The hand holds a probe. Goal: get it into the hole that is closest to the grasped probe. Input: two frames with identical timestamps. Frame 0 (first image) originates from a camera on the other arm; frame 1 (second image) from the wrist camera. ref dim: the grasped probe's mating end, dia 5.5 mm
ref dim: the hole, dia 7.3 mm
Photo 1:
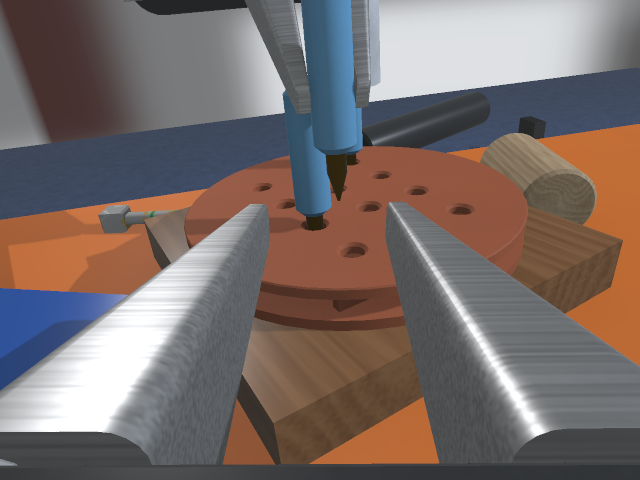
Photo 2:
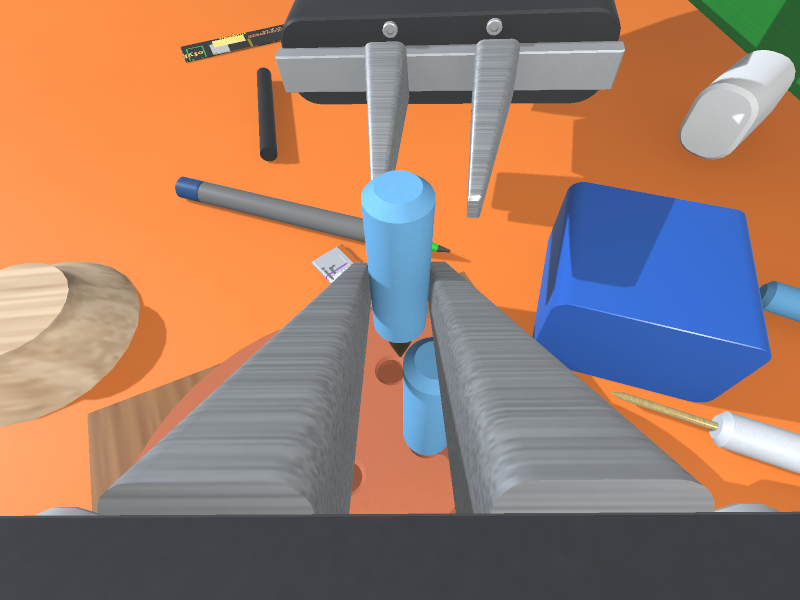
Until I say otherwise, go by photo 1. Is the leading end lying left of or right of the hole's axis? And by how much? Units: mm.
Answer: left, 3 mm
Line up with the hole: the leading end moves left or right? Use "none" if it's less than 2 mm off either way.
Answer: right
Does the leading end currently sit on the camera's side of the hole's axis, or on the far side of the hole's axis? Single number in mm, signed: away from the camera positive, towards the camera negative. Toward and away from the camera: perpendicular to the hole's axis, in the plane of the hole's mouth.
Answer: +3
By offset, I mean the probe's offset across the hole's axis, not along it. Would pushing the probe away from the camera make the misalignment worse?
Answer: Yes
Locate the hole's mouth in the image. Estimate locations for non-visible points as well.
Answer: (352, 249)
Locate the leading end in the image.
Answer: (338, 200)
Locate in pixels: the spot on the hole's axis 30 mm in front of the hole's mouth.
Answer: (347, 148)
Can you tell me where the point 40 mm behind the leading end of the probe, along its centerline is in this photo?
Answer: (328, 46)
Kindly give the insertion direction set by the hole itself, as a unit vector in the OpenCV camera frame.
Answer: [0.08, 0.88, 0.47]
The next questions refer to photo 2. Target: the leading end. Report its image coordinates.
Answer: (400, 355)
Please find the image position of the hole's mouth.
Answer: (391, 369)
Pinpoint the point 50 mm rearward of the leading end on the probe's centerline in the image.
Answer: (398, 205)
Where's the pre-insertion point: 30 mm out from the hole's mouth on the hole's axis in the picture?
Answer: (388, 310)
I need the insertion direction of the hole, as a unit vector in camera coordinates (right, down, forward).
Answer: [0.02, 0.58, 0.82]
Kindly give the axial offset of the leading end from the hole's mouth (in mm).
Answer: 15 mm
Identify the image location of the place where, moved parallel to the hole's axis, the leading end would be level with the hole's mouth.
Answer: (400, 380)
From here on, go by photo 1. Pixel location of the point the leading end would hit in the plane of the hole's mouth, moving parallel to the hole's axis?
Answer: (341, 245)
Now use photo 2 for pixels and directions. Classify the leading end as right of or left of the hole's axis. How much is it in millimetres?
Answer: right, 2 mm
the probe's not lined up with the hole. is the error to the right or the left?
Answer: to the right
